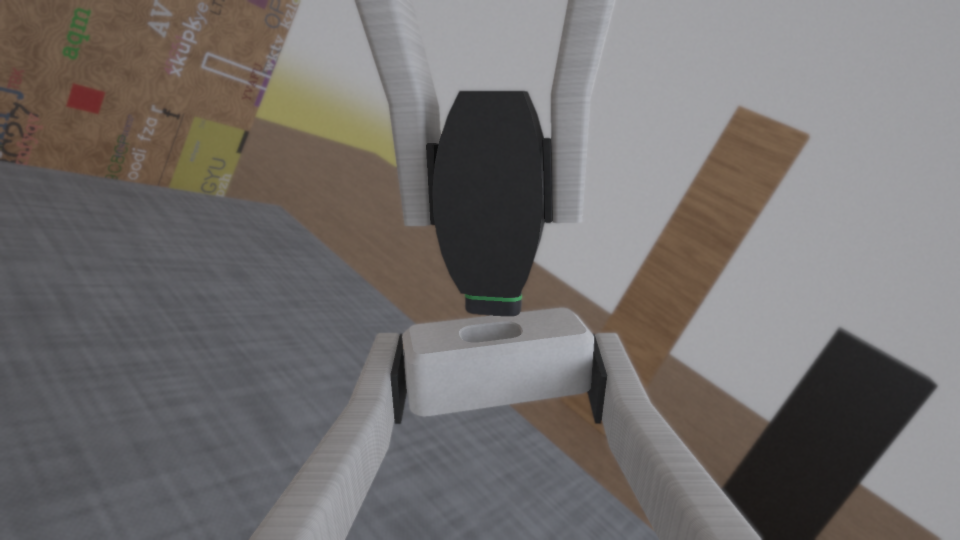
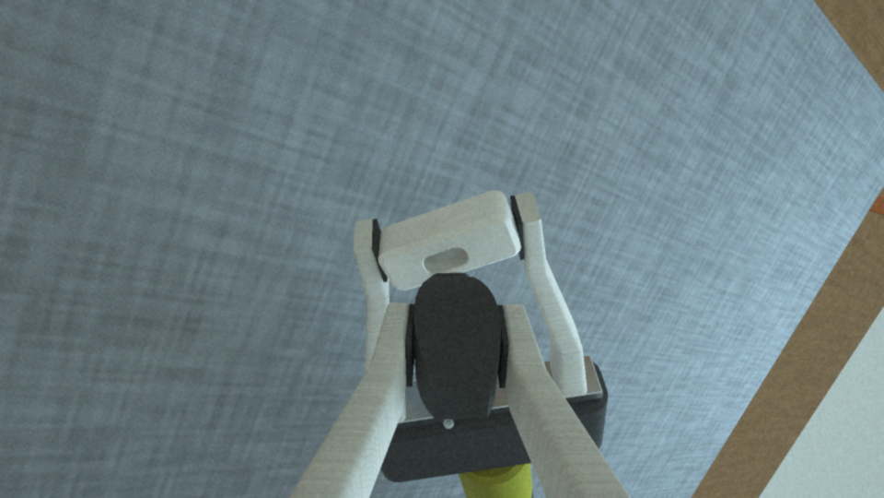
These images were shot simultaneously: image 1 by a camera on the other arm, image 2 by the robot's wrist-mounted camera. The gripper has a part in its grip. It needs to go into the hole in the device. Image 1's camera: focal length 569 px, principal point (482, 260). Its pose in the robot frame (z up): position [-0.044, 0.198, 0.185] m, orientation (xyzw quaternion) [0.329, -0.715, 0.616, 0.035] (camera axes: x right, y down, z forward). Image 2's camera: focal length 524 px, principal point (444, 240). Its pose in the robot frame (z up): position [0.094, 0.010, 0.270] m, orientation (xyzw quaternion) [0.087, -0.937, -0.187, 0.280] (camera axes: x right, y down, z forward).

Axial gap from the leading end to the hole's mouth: 7.0 mm

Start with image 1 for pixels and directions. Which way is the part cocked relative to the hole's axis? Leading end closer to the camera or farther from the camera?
Closer

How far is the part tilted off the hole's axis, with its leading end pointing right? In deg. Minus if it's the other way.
-1
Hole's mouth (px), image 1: (490, 331)
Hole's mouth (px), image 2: (445, 261)
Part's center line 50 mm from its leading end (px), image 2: (461, 401)

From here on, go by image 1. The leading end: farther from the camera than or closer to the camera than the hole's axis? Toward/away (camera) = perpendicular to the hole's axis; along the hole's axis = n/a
Closer

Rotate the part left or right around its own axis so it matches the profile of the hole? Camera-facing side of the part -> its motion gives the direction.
Right
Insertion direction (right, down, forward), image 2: [-0.05, -0.62, 0.79]
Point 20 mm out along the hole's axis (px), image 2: (448, 303)
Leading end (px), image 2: (449, 280)
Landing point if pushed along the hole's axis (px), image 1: (493, 336)
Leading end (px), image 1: (493, 310)
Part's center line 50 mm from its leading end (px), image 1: (494, 93)
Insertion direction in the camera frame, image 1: [0.02, 0.93, 0.37]
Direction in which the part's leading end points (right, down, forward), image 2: [-0.05, -0.53, 0.84]
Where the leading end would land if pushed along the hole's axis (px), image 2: (448, 266)
